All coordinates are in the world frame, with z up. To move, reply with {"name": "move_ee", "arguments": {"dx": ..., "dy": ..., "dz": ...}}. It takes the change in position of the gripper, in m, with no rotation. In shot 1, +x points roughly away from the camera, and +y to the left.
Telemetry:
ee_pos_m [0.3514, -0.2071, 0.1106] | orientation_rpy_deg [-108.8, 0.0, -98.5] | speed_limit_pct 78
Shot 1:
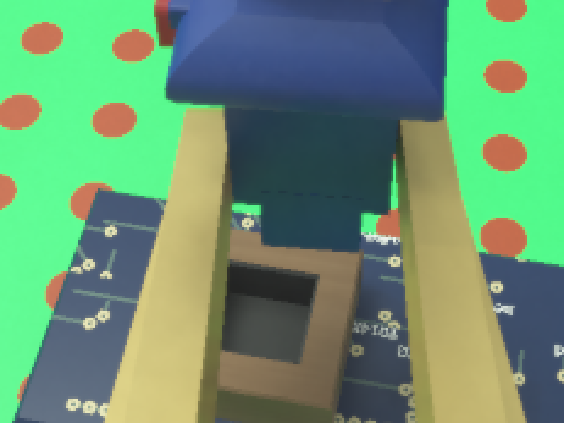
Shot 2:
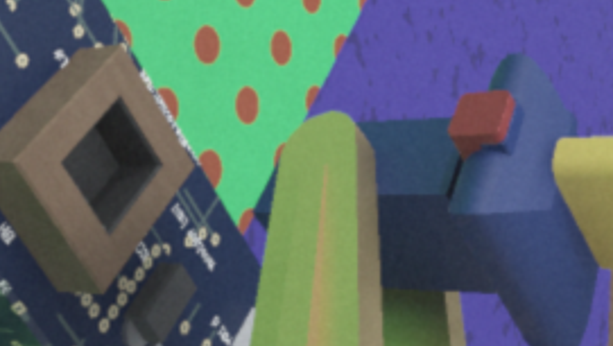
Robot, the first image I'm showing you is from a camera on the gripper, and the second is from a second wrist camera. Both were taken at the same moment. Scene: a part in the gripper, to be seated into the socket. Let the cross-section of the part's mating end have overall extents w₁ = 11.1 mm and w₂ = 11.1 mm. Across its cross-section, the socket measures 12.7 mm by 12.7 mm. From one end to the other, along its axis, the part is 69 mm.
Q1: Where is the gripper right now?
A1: [0.3514, -0.2071, 0.1106]
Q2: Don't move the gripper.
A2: {"name": "move_ee", "arguments": {"dx": 0.0000, "dy": 0.0000, "dz": 0.0000}}
